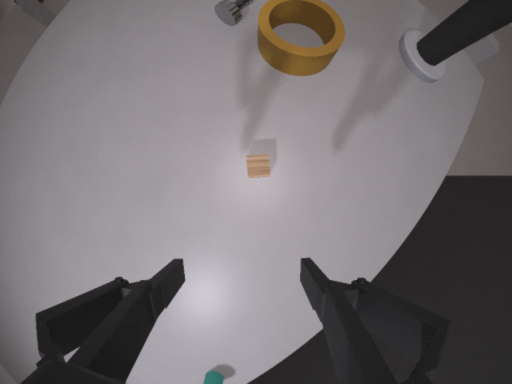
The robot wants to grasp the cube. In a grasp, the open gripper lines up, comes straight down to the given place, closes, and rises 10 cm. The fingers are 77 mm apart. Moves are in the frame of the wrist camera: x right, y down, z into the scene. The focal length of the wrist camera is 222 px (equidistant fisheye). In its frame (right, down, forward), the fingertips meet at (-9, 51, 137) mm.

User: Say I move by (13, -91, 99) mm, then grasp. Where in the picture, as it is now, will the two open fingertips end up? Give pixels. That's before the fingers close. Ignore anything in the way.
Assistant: (223, 155) and (294, 154)

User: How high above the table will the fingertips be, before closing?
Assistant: 10 mm

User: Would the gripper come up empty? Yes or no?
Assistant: No
